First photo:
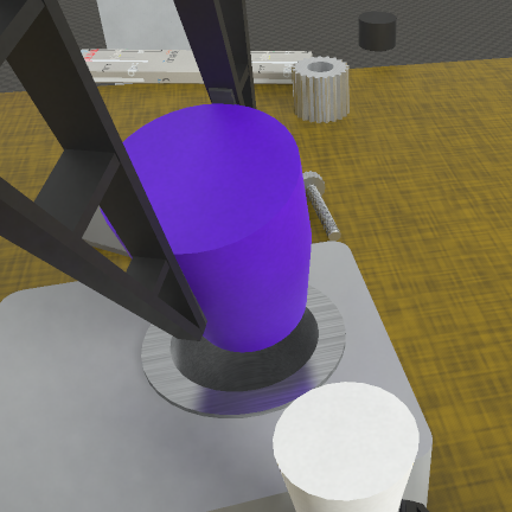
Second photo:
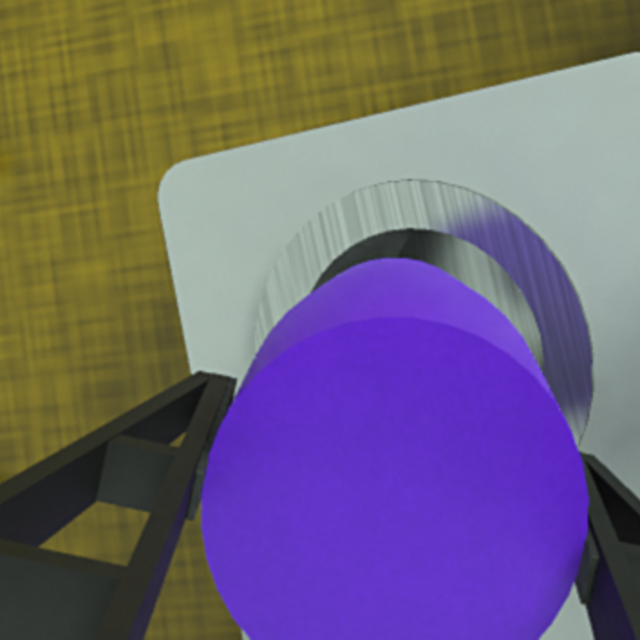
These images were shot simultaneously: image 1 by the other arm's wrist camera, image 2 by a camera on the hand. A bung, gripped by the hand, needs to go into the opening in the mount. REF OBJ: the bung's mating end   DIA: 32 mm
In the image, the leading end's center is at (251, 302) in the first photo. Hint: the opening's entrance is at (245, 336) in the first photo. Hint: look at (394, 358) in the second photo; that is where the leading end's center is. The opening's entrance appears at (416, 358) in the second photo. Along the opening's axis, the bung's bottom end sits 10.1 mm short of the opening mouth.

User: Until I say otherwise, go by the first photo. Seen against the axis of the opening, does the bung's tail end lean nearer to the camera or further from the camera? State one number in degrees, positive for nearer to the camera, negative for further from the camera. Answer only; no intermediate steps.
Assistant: 16
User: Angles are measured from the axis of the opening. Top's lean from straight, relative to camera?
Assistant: 16° toward the camera.
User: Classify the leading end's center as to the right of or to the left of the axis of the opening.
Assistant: Right
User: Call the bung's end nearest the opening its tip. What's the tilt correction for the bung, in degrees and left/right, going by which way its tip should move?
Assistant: 8° left
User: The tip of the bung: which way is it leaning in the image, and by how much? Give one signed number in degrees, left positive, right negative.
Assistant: -8°
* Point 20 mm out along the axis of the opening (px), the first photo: (236, 265)
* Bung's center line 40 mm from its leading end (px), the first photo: (202, 177)
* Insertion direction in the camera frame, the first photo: [-0.03, 0.81, 0.59]
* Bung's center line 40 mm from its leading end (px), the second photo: (394, 503)
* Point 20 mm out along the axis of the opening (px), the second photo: (367, 397)
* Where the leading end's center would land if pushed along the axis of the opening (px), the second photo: (417, 341)
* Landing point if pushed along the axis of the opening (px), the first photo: (255, 336)
